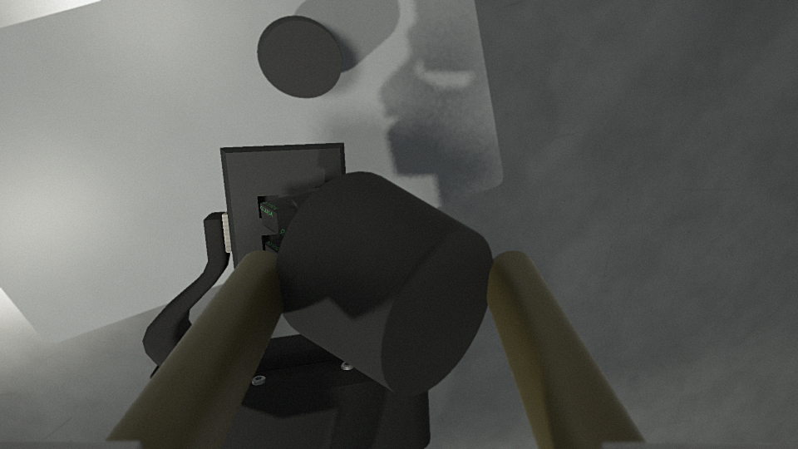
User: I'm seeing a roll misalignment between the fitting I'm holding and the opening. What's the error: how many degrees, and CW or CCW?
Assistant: 4° CCW

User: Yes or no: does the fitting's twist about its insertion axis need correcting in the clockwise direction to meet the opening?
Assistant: Yes

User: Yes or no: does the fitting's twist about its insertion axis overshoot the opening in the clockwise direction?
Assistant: No

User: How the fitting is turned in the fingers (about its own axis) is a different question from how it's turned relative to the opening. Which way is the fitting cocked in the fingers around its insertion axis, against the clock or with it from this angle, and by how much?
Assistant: With the clock, 2°

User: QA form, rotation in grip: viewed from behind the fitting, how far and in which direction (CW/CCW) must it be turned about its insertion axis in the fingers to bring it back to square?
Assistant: 2° CCW

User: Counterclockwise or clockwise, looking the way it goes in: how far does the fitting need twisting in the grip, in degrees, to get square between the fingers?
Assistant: counterclockwise, 2 degrees

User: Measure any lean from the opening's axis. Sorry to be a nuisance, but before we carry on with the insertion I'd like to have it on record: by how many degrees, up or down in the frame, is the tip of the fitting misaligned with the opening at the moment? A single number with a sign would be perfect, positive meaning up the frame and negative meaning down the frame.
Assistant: +12°

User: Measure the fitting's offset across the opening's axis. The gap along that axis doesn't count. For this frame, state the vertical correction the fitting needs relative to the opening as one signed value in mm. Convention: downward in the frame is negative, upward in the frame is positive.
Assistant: -3 mm

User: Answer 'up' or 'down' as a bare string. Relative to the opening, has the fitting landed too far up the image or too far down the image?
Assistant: up

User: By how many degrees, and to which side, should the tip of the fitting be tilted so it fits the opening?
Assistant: 30° to the right

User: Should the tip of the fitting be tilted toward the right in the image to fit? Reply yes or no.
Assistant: yes
